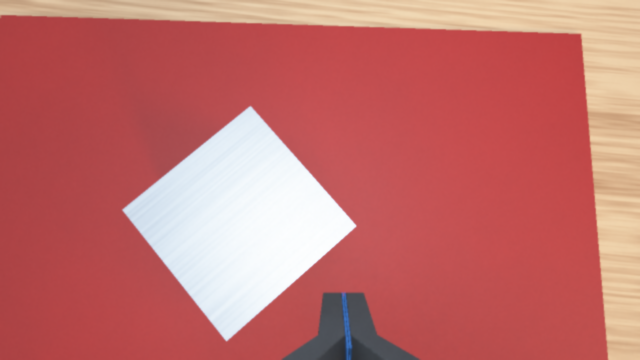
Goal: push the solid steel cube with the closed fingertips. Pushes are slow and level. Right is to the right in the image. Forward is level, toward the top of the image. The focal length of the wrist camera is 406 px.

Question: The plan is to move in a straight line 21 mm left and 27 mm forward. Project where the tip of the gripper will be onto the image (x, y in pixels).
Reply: (289, 239)

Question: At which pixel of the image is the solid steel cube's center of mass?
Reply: (252, 223)

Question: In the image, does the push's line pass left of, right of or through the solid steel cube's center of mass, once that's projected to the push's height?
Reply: Right of it

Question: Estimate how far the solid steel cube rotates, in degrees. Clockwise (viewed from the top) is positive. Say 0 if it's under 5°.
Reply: -10
